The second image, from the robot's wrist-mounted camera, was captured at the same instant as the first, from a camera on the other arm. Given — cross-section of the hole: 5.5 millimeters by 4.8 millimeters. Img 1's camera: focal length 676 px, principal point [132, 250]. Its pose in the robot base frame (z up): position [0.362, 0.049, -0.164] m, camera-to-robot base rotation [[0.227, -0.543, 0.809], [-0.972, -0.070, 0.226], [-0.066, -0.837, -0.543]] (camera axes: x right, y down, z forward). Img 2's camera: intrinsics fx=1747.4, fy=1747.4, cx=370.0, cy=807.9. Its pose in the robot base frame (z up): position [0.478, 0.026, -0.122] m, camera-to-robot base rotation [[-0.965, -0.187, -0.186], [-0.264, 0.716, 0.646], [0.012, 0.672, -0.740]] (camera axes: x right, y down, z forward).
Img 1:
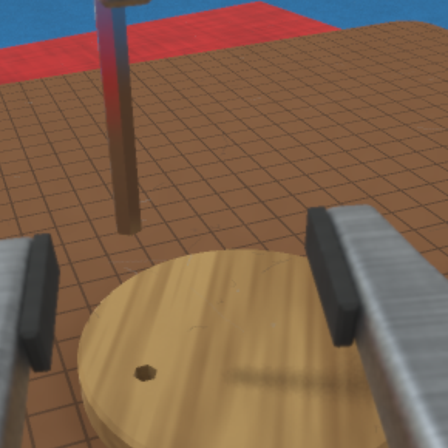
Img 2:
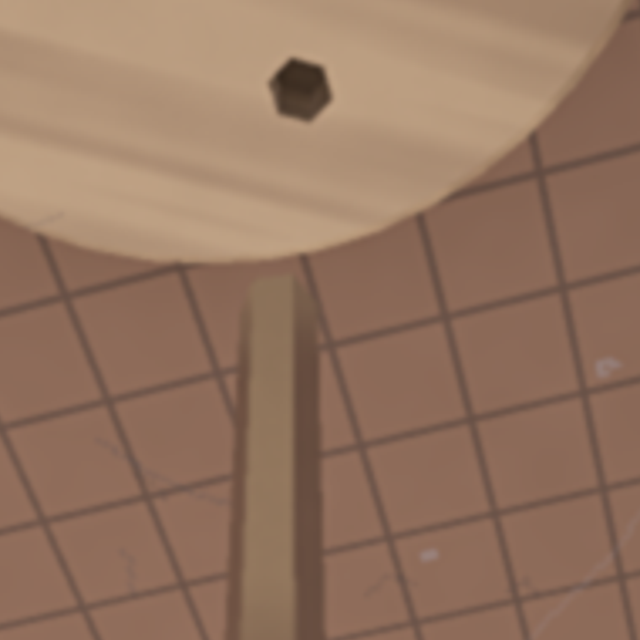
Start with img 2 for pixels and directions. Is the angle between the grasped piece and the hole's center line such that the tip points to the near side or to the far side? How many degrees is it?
0.2° to the near side
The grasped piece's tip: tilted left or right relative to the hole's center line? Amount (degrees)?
1.2° left
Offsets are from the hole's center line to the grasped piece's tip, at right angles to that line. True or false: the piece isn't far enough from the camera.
False
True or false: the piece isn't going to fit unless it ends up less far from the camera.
True
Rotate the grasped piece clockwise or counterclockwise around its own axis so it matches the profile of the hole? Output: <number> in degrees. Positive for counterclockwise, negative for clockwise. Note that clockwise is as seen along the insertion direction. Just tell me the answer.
-22.0
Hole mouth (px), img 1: [145, 373]
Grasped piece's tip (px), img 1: [129, 229]
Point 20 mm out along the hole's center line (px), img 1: [139, 300]
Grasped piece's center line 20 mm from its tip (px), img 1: [120, 132]
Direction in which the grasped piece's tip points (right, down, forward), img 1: [0.07, 0.83, 0.56]
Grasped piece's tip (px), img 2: [278, 306]
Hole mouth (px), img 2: [300, 90]
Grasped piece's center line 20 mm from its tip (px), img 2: [276, 466]
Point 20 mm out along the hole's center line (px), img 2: [295, 191]
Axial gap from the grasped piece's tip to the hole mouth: 36.2 mm
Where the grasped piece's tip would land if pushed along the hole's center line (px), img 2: [290, 102]
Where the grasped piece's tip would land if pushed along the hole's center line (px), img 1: [140, 370]
